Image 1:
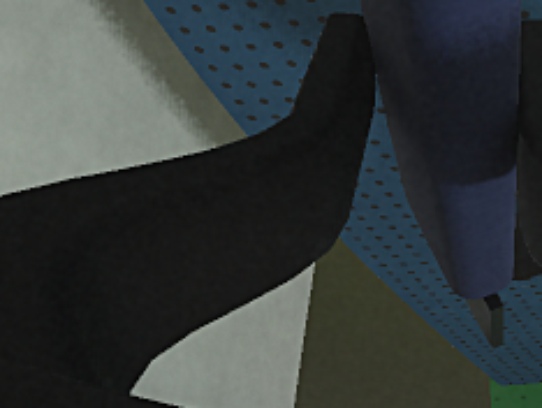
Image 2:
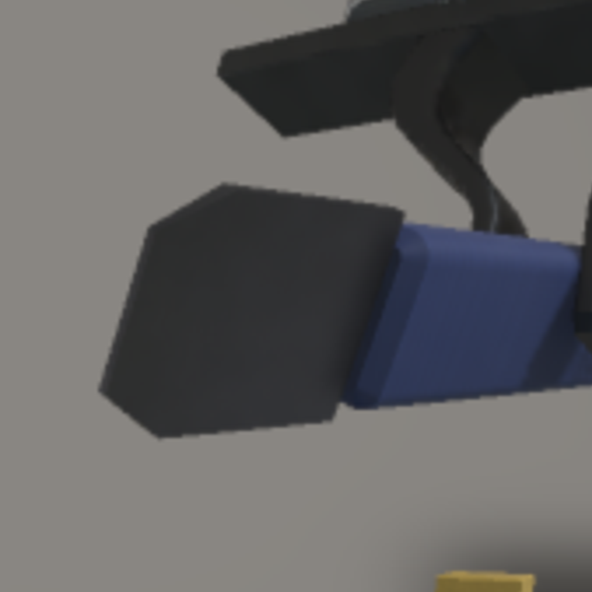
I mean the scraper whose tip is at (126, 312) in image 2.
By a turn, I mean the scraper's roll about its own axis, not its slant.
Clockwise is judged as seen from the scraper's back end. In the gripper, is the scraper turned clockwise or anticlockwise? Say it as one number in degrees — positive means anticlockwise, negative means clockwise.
+25
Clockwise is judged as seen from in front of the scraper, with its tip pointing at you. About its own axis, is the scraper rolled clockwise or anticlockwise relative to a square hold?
Clockwise
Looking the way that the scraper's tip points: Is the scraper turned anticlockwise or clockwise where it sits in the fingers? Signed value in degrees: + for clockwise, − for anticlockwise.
-25
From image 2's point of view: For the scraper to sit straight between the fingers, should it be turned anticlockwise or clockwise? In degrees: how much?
25° anticlockwise
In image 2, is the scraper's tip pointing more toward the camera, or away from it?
Toward
